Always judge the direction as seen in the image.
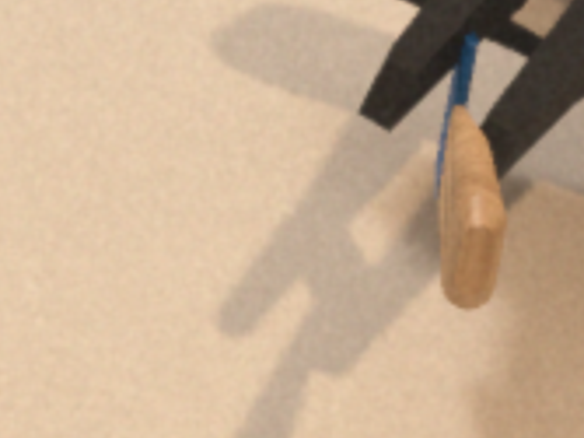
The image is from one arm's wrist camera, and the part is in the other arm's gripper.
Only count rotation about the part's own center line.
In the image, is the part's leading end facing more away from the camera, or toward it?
Toward
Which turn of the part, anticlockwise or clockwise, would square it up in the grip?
Clockwise
